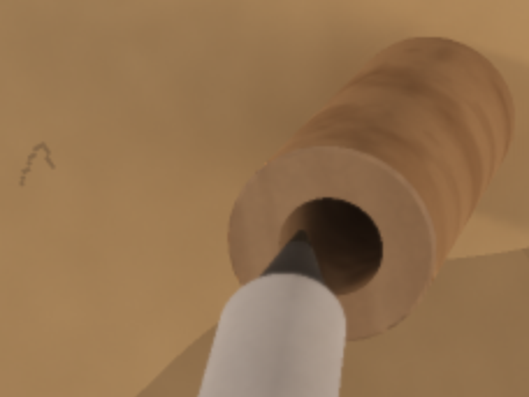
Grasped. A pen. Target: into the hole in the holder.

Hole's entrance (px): x=331, y=247
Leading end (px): x=301, y=234
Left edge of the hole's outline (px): x=279, y=247
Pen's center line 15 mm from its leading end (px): x=286, y=311
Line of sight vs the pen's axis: 23 degrees
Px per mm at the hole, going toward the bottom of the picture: 9.8
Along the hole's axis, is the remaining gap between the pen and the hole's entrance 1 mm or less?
No
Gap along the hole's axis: 16 mm
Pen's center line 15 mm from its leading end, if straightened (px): x=241, y=306
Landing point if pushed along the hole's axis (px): x=352, y=174
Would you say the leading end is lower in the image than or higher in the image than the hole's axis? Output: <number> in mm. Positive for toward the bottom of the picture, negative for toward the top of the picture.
-7
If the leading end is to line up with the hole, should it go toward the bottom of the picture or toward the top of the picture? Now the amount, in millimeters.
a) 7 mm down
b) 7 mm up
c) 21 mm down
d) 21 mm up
a
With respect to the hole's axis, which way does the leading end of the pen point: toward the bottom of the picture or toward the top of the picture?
Up
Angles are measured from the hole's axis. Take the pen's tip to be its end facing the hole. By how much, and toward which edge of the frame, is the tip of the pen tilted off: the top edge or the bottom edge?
2° toward the top edge
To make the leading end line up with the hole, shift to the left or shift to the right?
Left
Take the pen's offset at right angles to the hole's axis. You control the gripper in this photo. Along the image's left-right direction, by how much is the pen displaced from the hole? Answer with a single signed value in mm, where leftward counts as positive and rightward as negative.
-3 mm
